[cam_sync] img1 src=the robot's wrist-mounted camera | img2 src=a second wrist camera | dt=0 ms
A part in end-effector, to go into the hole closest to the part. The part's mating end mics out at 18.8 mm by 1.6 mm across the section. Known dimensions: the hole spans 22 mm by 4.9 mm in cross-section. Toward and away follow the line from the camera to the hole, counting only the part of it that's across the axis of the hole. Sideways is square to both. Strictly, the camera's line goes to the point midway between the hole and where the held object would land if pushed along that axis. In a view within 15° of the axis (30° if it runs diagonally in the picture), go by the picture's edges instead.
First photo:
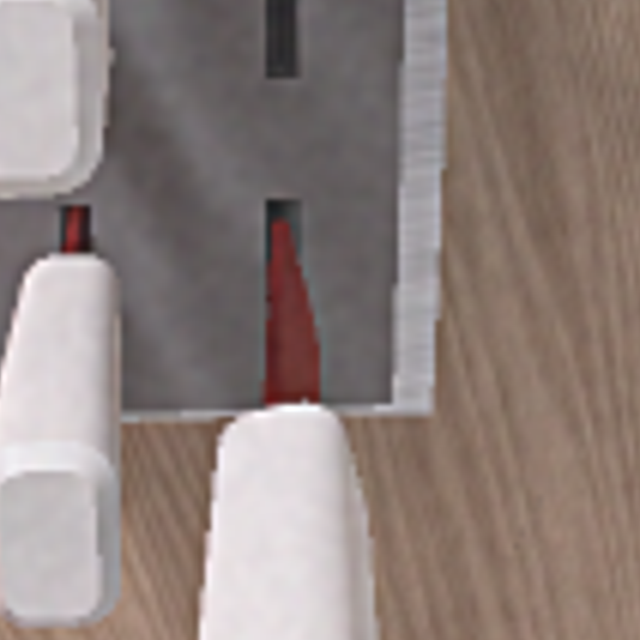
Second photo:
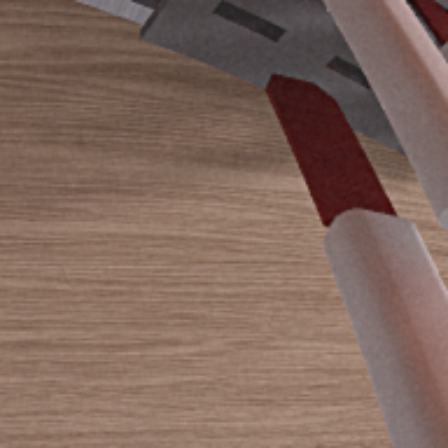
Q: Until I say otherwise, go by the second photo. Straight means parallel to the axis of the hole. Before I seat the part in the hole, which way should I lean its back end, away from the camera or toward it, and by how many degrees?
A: Away from the camera, by 10 degrees.

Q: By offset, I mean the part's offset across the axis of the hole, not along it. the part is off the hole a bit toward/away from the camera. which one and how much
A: away, 5 mm

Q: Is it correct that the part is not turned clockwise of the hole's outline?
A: Yes

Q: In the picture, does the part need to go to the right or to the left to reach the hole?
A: It needs to go to the left.

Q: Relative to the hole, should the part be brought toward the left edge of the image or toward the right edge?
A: It should be brought toward the left edge.
